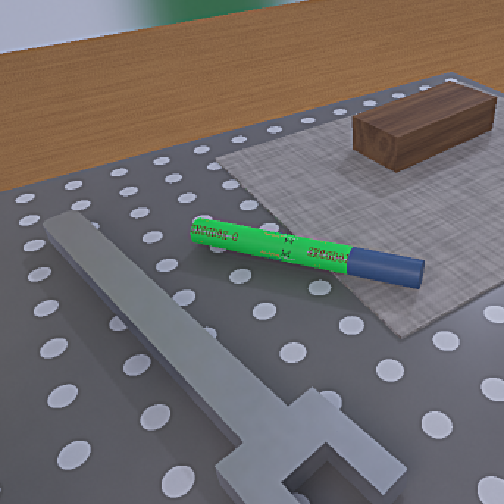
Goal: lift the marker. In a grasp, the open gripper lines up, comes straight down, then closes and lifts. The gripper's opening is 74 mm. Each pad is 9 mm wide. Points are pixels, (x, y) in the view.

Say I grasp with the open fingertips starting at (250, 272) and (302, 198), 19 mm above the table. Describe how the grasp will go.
The fingers miss it, and close on air.
